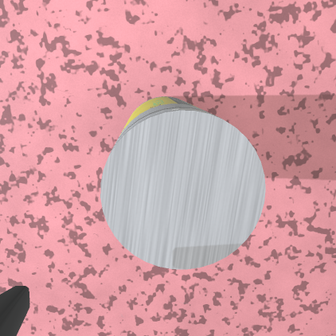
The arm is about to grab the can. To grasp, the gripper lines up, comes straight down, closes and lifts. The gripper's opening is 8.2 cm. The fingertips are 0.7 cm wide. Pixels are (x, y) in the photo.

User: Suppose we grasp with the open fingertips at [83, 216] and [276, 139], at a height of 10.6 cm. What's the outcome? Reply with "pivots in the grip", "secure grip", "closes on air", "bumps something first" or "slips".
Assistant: secure grip
